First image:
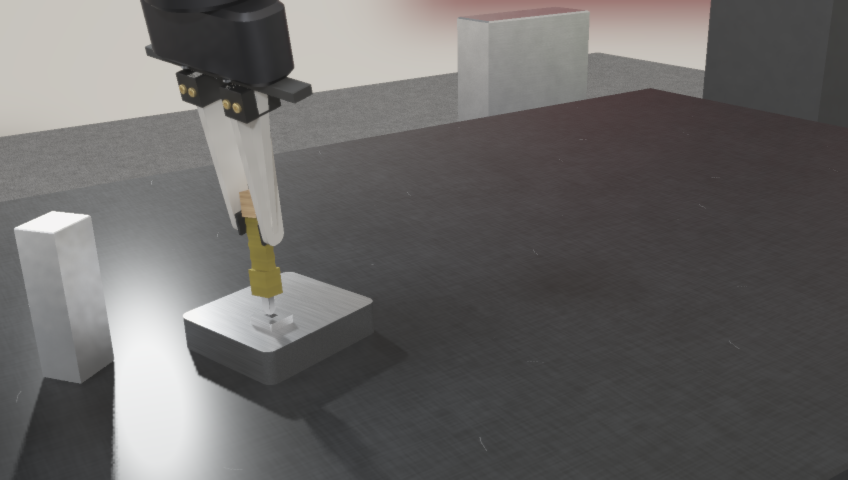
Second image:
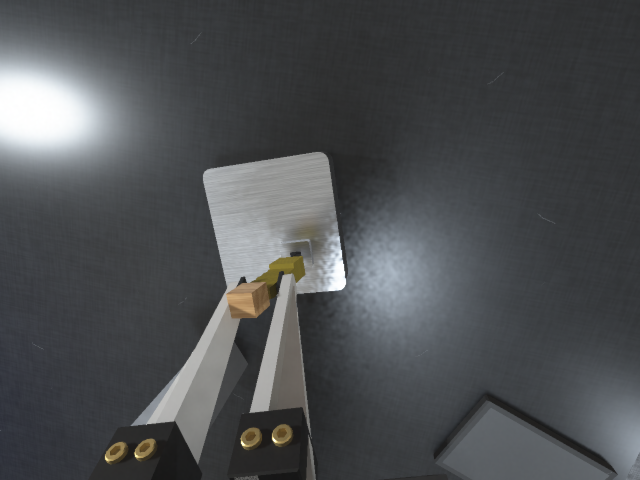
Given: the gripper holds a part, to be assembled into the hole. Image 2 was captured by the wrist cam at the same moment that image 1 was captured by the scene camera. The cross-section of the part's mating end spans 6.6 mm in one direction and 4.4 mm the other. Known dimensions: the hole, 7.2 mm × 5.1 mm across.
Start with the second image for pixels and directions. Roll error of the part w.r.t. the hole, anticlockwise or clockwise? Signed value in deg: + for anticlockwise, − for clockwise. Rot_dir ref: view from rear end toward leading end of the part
0
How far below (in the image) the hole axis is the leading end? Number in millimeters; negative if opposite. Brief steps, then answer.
Leading end at (299, 260), hole at (295, 255)
Gap along the axis ≈ 2.7 mm
Pushed straight in, it lands at (300, 259)
Its miss has a component of 3.6 px toward the bottom of the picture
Scale that way ≈ 1.48 px/mm
Offset = 3.6 / 1.48 = 2.4 mm
Answer: 2.4
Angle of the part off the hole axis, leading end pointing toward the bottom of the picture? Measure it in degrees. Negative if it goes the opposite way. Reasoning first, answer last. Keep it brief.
Leading end at (299, 260)
50 mm back along its center line: (265, 286)
If it were straight, that would be at (278, 291)
The difference has a component of 3.4 px toward the top of the picture
At about 1.85 px/mm, that's 3.4 / 1.85 = 1.8 mm
Its rear end leans asin(1.8 / 50) = 2° that way, so its leading end points toward the bottom of the picture
Answer: 2
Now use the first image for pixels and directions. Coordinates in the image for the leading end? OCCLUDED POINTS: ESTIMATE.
(270, 313)
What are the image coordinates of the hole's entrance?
(271, 315)
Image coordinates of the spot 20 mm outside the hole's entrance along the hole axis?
(268, 284)
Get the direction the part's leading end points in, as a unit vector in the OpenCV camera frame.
[0.09, 0.97, 0.23]
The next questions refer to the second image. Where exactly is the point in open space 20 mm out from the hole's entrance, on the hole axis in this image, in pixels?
(288, 265)
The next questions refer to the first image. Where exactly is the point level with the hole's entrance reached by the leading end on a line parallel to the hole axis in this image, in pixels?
(270, 317)
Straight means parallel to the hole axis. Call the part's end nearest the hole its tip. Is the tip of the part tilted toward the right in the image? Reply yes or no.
yes
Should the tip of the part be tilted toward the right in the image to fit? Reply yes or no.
no
